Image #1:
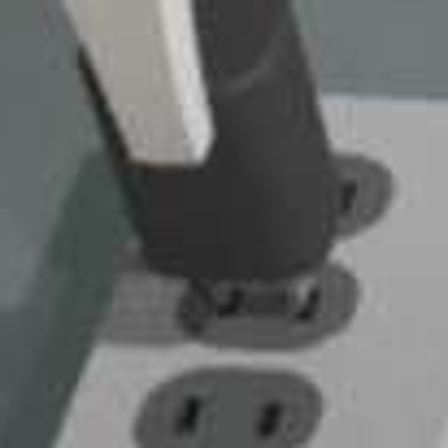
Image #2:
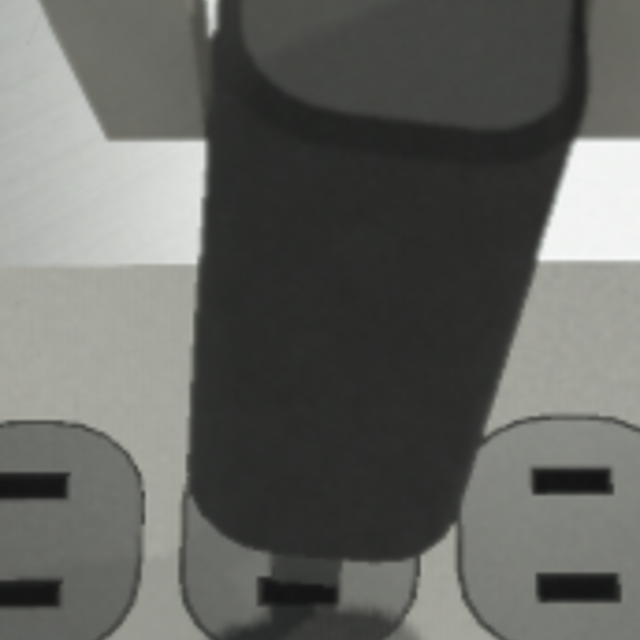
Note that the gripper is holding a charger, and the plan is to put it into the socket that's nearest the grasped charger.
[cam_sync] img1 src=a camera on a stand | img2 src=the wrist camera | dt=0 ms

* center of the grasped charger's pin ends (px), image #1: (264, 295)
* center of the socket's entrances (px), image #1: (268, 302)
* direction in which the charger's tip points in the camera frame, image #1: [0.02, 0.67, 0.74]
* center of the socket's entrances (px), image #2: (299, 536)
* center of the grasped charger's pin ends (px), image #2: (306, 522)
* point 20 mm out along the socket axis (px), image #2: (288, 396)
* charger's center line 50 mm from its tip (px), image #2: (380, 113)
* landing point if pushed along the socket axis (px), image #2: (307, 537)
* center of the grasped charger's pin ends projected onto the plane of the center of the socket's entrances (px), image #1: (266, 305)

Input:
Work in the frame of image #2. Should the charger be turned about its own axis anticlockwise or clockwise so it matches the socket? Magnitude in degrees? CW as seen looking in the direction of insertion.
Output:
anticlockwise, 1°

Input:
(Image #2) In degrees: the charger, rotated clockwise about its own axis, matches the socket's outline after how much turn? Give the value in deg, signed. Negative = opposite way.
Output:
-1

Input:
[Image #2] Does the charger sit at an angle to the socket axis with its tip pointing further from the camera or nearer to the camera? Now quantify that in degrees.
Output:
further, 3°

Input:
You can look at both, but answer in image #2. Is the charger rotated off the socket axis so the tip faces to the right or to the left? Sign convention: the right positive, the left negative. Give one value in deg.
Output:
-8

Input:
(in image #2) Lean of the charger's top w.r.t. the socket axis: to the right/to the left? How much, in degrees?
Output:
right, 8°

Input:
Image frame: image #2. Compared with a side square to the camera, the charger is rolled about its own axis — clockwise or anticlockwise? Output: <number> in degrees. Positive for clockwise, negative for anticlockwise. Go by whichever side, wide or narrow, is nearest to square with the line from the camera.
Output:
-8

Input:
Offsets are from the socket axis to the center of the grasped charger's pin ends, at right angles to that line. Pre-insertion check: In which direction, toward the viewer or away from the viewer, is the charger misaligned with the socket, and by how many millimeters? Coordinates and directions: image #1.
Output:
Toward the viewer, 1 mm

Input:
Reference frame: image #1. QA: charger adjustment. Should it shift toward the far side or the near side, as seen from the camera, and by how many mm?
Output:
Far side, 1 mm
